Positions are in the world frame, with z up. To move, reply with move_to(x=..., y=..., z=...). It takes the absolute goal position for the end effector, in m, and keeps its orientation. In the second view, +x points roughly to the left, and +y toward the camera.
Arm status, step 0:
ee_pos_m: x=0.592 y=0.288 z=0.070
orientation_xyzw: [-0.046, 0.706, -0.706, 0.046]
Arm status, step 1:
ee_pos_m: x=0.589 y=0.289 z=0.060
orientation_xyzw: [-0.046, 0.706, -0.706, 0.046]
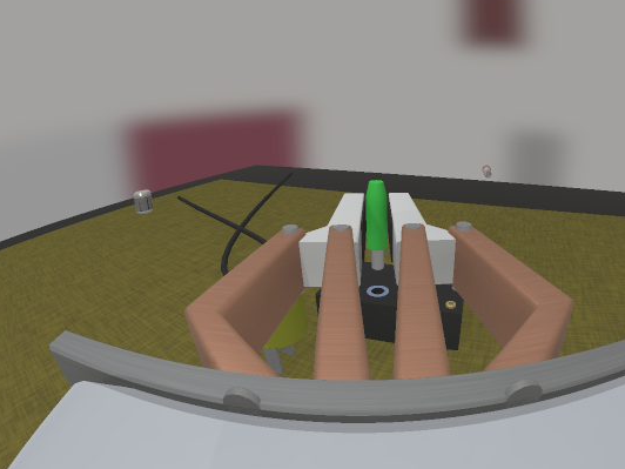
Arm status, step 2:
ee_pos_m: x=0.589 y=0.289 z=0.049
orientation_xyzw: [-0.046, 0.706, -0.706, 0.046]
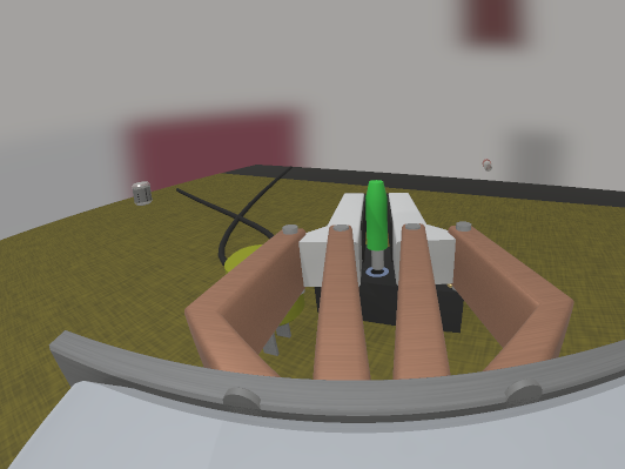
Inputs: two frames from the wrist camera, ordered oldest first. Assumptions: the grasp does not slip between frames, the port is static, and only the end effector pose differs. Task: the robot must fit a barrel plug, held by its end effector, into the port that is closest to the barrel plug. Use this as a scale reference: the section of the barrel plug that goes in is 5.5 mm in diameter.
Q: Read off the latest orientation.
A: [-0.046, 0.706, -0.706, 0.046]
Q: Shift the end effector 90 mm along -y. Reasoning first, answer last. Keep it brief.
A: Now at x=0.589 y=0.289 z=0.049
Move by x=0.000 y=-0.090 z=0.000
x: 0.589 + 0.000 = 0.589
y: 0.289 - 0.090 = 0.199
z: 0.049 + 0.000 = 0.049
So: move_to(x=0.589, y=0.199, z=0.049)
